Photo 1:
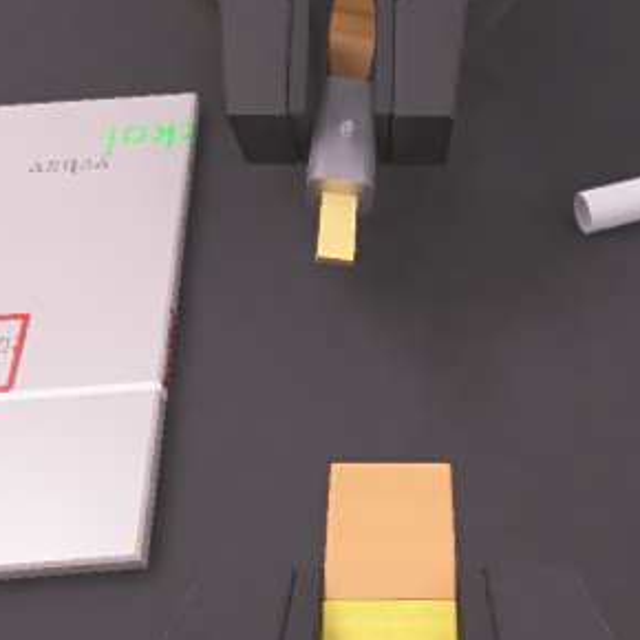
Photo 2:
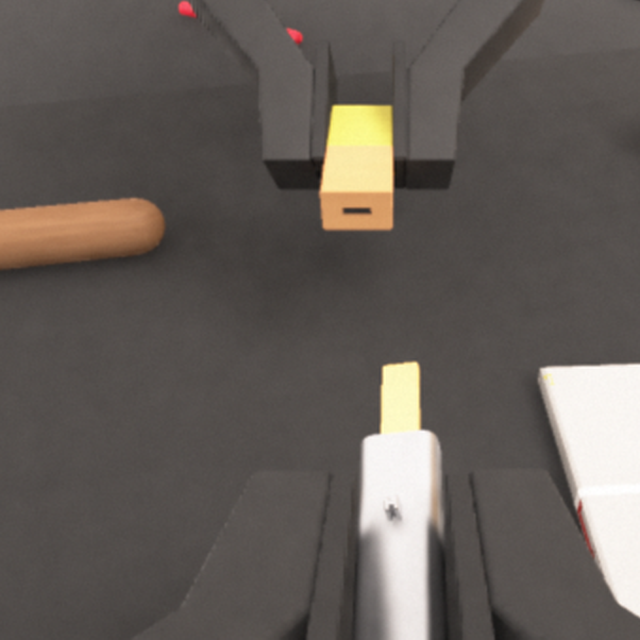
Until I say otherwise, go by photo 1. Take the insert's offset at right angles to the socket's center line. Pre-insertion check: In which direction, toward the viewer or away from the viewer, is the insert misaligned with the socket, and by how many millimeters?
Away from the viewer, 1 mm

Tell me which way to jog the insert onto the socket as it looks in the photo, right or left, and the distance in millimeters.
Right, 7 millimeters

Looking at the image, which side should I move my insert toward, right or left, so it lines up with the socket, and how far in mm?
Right, 7 mm

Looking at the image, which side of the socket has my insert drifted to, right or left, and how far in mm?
Left, 7 mm
